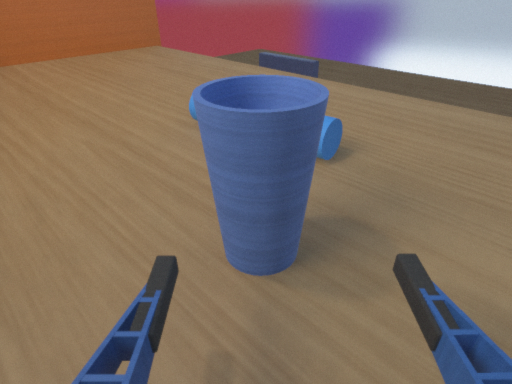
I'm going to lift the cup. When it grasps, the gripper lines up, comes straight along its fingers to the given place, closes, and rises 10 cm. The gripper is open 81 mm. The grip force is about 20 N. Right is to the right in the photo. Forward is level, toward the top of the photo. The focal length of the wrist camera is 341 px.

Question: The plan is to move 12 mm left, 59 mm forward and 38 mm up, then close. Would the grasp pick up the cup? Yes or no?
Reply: Yes

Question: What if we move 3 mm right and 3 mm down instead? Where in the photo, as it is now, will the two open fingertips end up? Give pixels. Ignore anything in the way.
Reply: [187, 270] and [400, 268]

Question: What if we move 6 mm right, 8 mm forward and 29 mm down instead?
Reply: [204, 299] and [389, 298]
